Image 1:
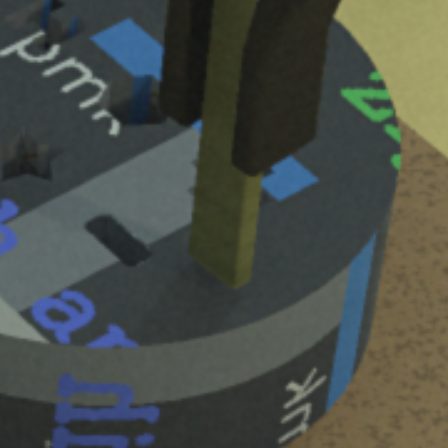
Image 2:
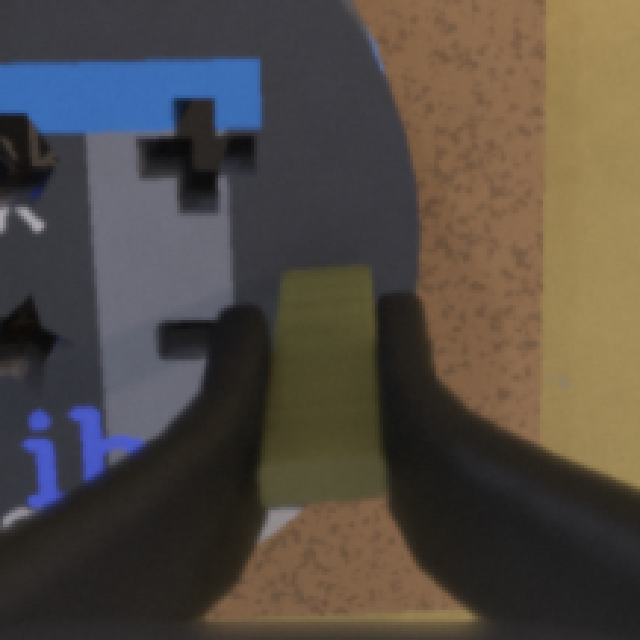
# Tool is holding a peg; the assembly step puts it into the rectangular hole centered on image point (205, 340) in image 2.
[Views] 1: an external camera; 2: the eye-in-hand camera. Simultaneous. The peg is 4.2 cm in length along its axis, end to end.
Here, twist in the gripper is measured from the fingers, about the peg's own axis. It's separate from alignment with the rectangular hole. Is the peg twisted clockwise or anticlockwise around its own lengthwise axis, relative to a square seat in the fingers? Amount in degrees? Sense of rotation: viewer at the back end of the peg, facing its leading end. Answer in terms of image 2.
0 degrees
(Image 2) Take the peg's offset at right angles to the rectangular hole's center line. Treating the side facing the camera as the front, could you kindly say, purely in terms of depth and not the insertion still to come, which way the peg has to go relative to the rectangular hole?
Toward the back
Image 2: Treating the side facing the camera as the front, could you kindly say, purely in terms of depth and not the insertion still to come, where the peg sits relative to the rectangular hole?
In front of it
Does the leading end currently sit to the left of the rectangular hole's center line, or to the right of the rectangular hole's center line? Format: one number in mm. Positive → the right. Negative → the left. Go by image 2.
10.4
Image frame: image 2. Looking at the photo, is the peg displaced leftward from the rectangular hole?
No
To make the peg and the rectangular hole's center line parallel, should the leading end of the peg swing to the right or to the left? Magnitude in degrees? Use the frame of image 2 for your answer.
left, 1 degree
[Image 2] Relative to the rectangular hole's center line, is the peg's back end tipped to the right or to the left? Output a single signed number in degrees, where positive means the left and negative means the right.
1
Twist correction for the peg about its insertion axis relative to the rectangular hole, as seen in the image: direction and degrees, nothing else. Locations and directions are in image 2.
clockwise 3°
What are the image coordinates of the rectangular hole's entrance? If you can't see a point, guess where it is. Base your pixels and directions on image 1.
[118, 239]
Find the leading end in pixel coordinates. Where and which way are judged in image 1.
[219, 266]
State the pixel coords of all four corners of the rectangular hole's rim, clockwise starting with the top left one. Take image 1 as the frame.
[81, 224], [106, 211], [155, 254], [130, 268]
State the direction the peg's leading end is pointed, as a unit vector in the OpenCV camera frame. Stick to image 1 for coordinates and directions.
[0.03, 0.67, 0.74]
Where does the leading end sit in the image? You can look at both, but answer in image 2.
[326, 283]
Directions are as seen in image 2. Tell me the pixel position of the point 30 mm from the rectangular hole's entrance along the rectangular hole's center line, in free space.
[178, 473]
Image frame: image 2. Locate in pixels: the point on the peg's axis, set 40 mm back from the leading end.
[323, 466]
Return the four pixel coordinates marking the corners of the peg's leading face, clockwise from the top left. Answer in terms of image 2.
[281, 271], [369, 264], [372, 295], [283, 302]
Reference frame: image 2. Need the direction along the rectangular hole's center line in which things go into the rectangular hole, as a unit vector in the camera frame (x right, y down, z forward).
[-0.05, -0.28, 0.96]
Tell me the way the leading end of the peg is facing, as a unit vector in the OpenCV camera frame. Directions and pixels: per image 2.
[-0.03, -0.29, 0.96]
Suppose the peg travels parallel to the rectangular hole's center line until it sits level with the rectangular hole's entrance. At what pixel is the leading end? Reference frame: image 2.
[326, 278]
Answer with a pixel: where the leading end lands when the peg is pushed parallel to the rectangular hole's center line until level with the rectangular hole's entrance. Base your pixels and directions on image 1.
[217, 275]
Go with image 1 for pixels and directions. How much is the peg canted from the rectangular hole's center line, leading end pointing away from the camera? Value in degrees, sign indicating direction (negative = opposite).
0
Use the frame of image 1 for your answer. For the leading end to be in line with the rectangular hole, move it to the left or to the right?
left
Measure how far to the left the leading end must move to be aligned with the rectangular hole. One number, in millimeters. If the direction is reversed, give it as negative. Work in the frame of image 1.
11.7
